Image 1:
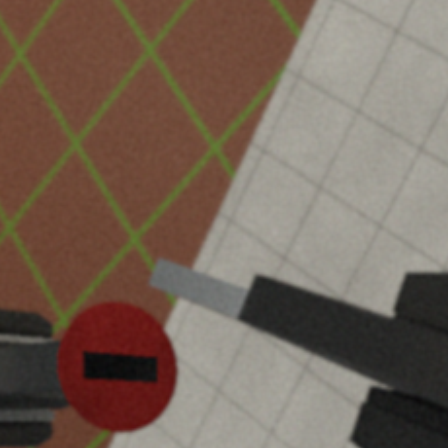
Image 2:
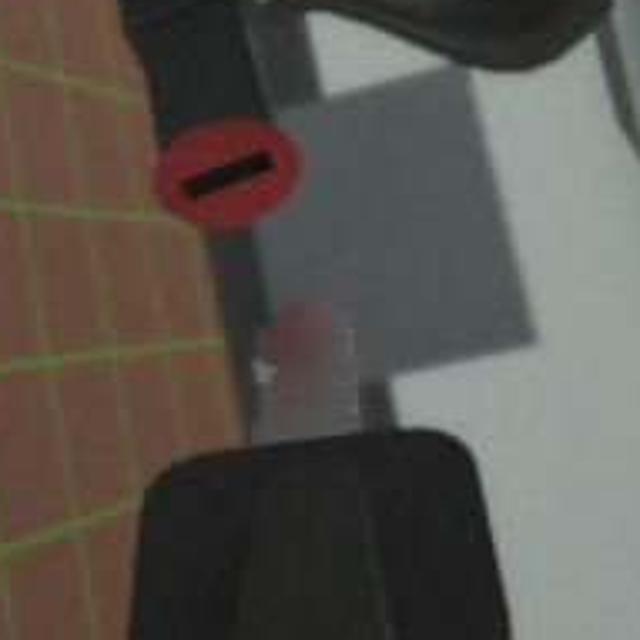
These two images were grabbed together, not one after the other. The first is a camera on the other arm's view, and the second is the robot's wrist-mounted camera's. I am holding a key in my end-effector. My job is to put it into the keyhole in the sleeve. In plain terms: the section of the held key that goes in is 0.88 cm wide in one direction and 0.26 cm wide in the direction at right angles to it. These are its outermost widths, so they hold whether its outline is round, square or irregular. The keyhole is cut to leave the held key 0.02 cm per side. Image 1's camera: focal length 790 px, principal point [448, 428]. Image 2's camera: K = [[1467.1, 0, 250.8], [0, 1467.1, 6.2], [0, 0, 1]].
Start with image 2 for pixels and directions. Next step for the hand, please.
Tilt the key's tail end 7° to the right and 18° further from the camera, pivoting on its tip. Twist it 12° anticlockwise, as seen from its tail end. Shift the key 3.7 mm to the left and 7.7 mm nearer to the camera. Then slide it straight in.

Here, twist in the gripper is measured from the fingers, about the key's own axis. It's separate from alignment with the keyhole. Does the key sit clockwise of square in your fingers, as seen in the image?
Yes

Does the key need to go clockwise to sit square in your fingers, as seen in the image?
No
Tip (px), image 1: [169, 279]
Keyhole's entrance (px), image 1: [121, 367]
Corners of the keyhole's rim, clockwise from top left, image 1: [82, 350], [157, 357], [157, 383], [82, 379]
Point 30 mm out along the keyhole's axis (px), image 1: [313, 352]
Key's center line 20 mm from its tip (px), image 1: [311, 332]
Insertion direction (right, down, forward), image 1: [-0.82, 0.00, 0.58]
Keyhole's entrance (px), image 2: [227, 174]
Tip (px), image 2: [300, 309]
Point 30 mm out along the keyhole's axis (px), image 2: [286, 431]
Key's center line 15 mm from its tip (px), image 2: [305, 408]
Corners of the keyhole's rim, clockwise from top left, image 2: [178, 181], [266, 148], [276, 168], [189, 201]
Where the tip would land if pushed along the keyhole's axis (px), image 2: [276, 217]
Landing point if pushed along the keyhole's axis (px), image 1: [102, 291]

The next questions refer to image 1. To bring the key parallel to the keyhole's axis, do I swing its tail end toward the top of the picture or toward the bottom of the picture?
Up

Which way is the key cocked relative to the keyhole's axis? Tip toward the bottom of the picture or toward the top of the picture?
Up
